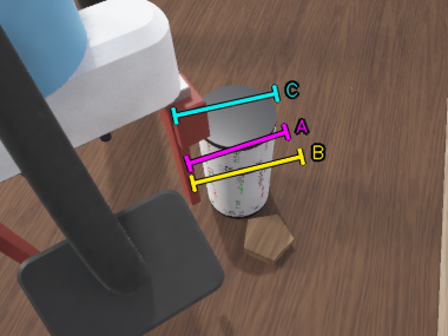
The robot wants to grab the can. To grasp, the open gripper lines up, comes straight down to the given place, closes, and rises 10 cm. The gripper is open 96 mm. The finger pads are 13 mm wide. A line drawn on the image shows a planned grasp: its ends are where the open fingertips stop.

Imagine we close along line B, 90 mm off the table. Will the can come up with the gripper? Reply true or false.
false
